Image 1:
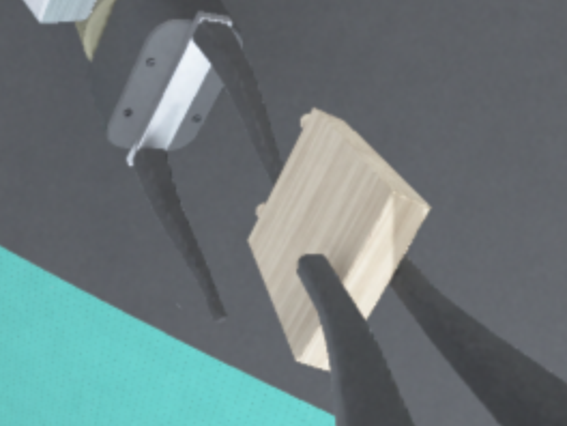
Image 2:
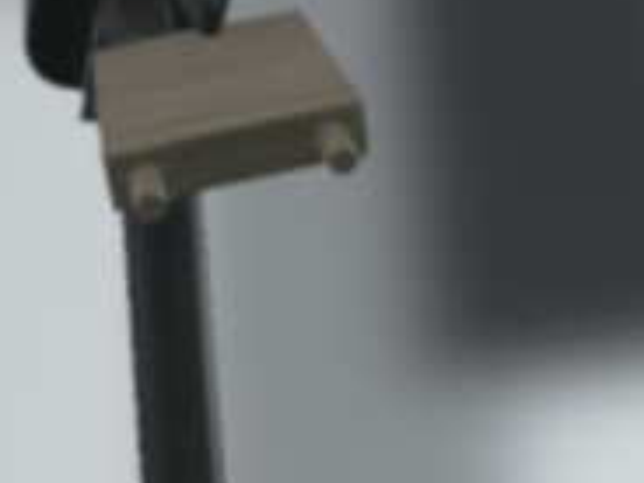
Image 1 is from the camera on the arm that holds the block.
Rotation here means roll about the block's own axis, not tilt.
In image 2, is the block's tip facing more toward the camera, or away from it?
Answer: Toward
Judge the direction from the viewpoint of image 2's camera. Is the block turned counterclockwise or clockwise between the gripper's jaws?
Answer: Counterclockwise
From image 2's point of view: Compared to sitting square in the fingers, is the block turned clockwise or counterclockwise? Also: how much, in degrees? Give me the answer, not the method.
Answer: 22° counterclockwise
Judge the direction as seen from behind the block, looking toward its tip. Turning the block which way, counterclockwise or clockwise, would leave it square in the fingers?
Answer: Counterclockwise
